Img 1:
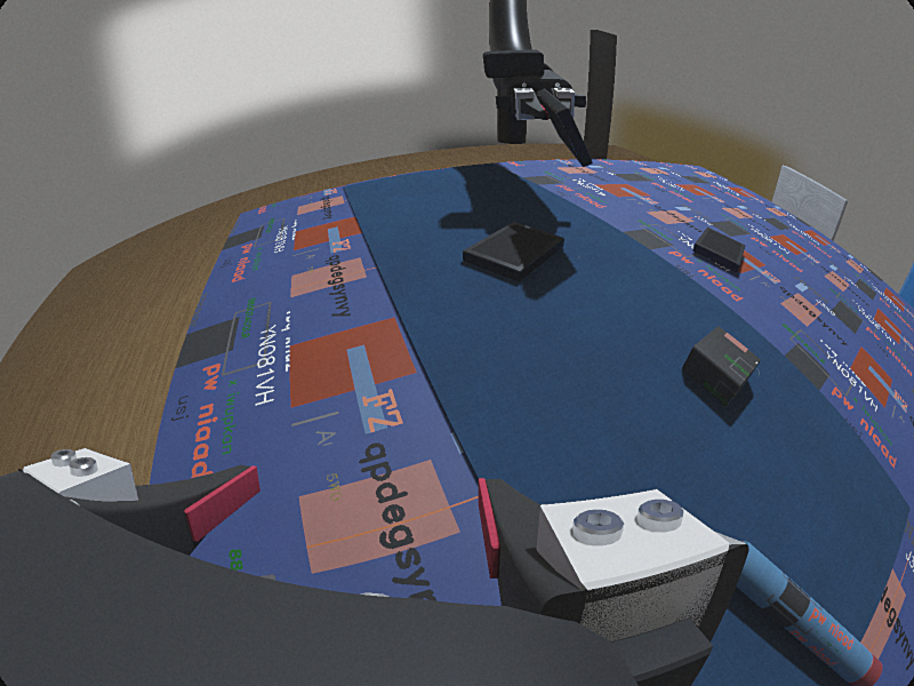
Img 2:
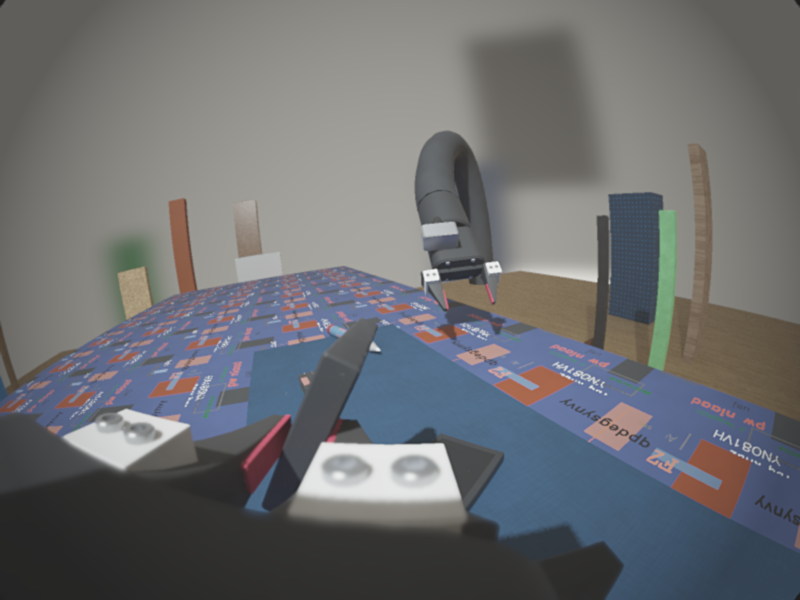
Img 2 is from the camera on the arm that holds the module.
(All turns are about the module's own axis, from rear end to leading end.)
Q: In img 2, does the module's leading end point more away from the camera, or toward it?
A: away

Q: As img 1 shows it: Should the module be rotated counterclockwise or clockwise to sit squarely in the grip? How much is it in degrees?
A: clockwise, 25.8°

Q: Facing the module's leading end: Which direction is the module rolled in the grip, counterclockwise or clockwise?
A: counterclockwise
